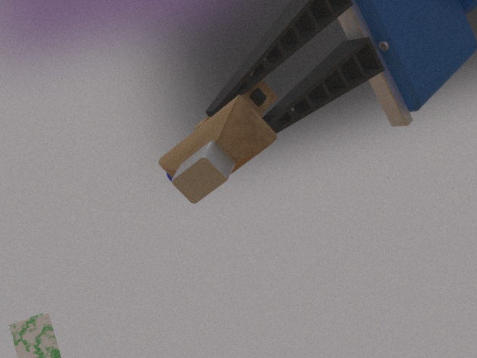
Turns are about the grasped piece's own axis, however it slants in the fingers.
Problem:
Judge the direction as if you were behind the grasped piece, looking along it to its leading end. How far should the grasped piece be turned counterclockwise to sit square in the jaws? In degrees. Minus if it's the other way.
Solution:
15.1
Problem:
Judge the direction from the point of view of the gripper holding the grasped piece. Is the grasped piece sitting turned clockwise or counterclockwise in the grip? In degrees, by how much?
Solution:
15.1° clockwise
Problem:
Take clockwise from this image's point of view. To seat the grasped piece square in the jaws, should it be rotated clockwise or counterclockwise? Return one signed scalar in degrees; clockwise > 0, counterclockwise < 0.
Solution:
15.1
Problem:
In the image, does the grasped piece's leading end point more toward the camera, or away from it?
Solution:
toward
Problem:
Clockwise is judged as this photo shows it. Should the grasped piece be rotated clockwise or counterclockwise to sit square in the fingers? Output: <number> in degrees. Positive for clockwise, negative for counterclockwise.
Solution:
15.1
